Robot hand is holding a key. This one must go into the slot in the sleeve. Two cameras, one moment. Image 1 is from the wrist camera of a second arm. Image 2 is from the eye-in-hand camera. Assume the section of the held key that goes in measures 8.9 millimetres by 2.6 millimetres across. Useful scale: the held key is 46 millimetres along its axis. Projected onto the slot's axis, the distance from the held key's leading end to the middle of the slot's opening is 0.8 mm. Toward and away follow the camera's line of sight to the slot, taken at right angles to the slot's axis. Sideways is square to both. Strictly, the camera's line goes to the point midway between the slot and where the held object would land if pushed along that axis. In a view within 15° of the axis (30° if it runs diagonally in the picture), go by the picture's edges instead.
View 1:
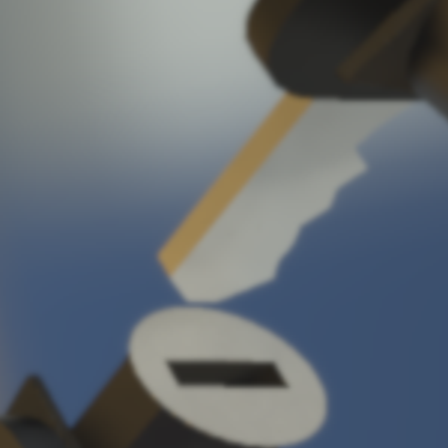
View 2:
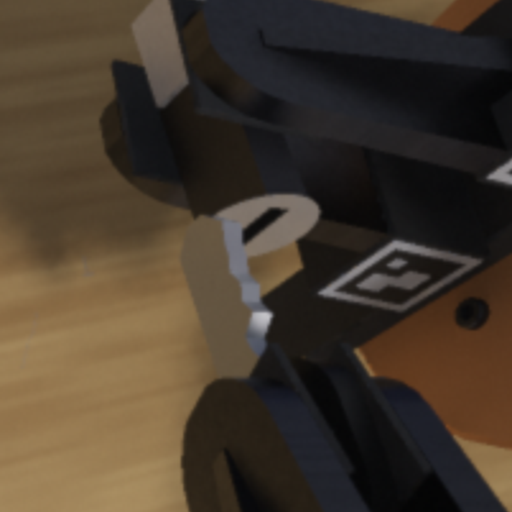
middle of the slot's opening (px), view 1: (226, 374)
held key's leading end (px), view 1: (196, 289)
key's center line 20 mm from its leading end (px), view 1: (342, 115)
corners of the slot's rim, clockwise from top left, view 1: (163, 359), (273, 361), (290, 388), (178, 387)
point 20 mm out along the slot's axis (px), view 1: (381, 199)
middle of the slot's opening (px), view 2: (255, 227)
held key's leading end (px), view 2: (202, 221)
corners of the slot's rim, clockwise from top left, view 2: (221, 245), (270, 206), (290, 209), (240, 248)
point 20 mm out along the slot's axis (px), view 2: (302, 362)
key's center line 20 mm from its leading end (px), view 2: (250, 359)
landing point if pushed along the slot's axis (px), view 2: (201, 216)
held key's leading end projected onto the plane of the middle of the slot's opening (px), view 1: (191, 296)

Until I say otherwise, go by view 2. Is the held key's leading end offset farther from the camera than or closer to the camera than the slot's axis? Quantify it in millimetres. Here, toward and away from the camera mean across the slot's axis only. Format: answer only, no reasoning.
closer, 7 mm

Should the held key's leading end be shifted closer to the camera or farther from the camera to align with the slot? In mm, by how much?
farther, 7 mm

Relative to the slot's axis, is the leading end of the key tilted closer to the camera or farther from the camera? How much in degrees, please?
closer, 1 deg

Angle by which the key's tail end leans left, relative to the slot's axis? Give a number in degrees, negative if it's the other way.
-1

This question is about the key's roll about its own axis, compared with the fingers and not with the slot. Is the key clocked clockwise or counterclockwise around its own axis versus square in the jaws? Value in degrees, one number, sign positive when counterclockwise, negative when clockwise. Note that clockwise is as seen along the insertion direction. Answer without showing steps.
-11
